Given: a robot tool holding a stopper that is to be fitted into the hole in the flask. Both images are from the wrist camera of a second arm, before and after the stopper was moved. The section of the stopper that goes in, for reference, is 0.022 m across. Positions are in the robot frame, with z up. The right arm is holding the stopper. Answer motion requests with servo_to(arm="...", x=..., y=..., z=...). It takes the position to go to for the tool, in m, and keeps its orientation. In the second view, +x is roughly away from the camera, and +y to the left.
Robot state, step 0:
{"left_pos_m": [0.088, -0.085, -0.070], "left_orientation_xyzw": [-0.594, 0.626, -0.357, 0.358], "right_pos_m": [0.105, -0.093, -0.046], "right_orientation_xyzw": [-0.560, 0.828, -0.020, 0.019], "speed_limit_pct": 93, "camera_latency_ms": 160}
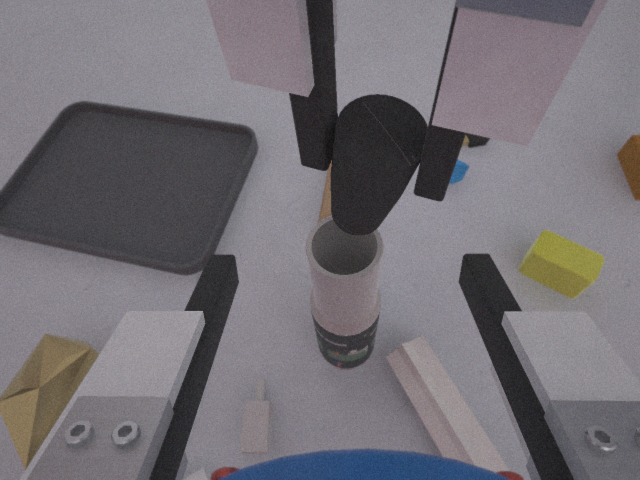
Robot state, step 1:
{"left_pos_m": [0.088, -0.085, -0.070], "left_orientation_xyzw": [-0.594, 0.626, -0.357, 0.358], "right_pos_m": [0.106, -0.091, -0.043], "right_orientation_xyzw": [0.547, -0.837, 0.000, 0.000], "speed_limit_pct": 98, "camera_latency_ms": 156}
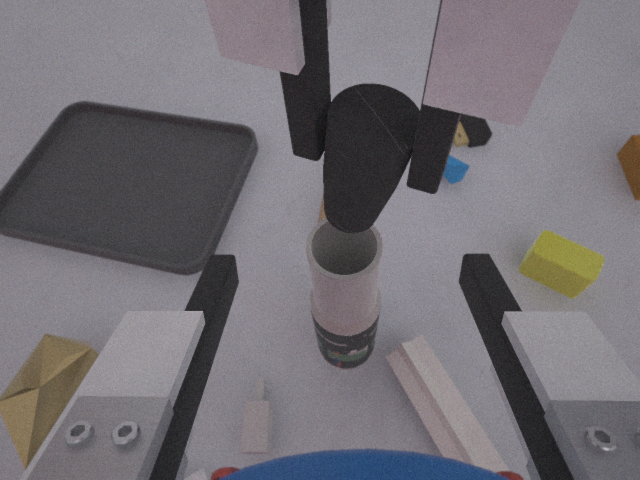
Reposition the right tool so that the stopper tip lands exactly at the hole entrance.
servo_to(arm="right", x=0.100, y=-0.088, z=-0.056)
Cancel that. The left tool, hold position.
servo_to(arm="left", x=0.088, y=-0.085, z=-0.070)
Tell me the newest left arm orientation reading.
[-0.594, 0.626, -0.357, 0.358]
